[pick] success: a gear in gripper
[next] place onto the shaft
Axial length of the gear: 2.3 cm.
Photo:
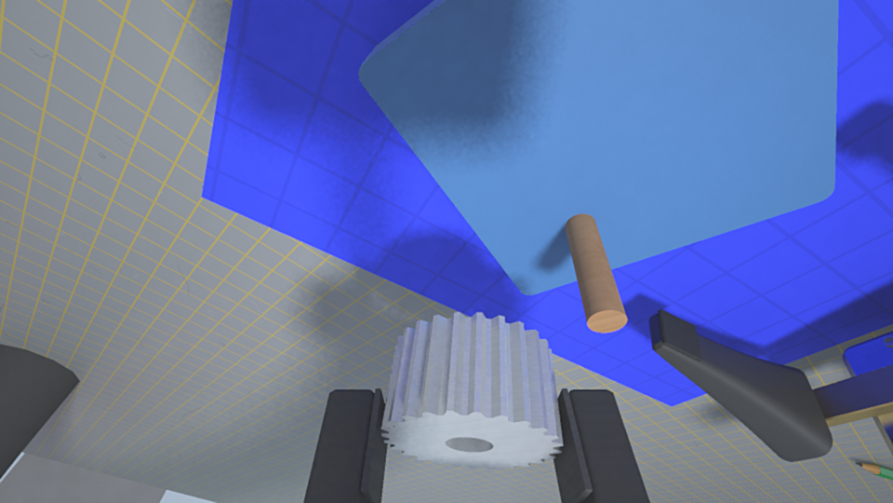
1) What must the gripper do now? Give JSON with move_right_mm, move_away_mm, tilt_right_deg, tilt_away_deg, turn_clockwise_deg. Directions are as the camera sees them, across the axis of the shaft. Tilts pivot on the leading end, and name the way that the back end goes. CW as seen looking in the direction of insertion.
{"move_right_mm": 36.2, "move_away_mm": -0.8, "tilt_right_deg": 1, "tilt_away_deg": -4, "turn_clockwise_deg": 0}
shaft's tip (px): (606,321)
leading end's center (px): (472,355)
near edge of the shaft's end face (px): (608,310)
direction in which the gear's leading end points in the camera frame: [0.08, -0.73, 0.68]
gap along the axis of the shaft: 7.6 mm
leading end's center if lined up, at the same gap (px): (613,346)
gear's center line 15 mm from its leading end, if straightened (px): (470,410)
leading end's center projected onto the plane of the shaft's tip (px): (473,332)
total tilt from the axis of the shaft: 3.6°
